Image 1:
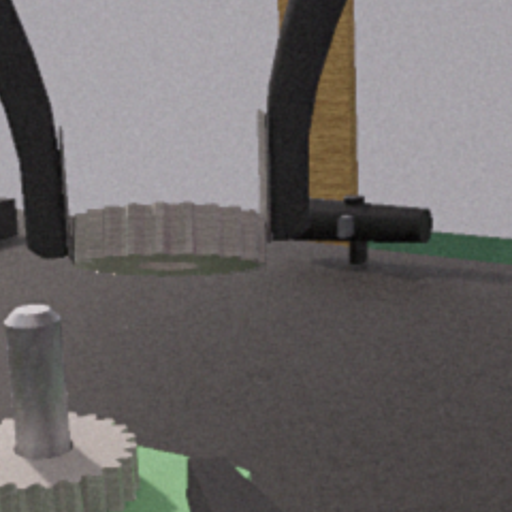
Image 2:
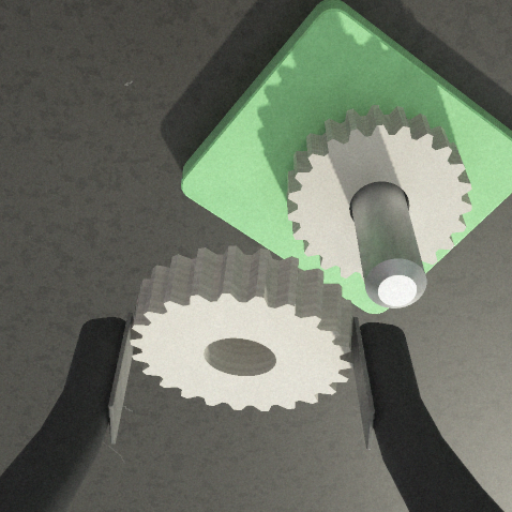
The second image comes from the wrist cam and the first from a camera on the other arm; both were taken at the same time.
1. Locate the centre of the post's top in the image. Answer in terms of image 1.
(31, 309)
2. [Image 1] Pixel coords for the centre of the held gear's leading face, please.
(167, 266)
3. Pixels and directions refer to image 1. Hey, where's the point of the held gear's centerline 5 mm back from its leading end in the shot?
(167, 239)
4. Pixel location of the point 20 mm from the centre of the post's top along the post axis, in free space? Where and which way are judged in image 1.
(22, 203)
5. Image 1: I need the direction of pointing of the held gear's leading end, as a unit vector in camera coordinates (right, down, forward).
[-0.01, 0.99, -0.15]
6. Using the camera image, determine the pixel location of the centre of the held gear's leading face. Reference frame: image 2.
(245, 311)
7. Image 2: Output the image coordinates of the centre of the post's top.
(397, 290)
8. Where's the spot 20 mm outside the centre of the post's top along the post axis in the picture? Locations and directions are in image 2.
(414, 369)
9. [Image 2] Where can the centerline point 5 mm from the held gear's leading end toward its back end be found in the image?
(242, 337)
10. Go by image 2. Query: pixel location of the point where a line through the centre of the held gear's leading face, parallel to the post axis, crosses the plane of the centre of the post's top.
(245, 289)
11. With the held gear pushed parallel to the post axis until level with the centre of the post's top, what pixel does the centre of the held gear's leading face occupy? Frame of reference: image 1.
(169, 298)
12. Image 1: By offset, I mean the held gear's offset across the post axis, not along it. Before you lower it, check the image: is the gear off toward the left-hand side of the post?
No
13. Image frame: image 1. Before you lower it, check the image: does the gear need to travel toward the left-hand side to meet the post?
Yes
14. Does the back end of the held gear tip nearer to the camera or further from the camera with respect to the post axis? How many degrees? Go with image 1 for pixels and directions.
further, 19°
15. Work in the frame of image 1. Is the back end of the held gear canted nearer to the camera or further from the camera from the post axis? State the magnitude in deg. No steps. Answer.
further, 19°
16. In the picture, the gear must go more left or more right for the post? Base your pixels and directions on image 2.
More right
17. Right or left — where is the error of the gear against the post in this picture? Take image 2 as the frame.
Left
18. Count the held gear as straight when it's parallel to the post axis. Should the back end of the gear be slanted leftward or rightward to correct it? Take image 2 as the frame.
It should be slanted rightward.
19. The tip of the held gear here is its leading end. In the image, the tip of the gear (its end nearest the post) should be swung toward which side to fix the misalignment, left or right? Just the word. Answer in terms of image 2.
left
